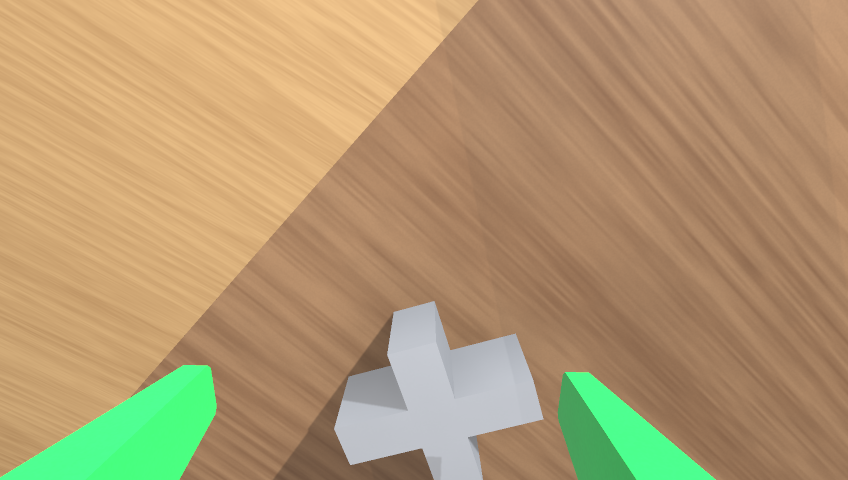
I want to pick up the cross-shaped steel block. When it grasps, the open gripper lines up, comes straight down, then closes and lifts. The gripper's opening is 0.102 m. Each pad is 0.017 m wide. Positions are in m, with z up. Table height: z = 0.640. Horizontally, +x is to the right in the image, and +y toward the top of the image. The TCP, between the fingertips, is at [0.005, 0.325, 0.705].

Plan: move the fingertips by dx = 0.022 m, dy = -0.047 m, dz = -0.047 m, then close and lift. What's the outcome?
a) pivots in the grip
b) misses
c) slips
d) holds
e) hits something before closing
d

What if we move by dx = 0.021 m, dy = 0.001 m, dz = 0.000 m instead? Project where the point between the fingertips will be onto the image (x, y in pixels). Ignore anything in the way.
[459, 386]

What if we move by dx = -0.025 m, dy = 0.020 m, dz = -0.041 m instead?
[328, 274]

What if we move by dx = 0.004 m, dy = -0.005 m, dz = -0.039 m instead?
[406, 337]

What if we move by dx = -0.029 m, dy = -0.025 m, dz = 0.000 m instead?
[297, 458]

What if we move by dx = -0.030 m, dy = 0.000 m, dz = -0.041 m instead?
[319, 321]

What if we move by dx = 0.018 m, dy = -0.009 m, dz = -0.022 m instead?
[443, 371]

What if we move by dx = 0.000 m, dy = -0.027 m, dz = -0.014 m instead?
[392, 430]

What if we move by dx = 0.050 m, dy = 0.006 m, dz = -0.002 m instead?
[558, 369]
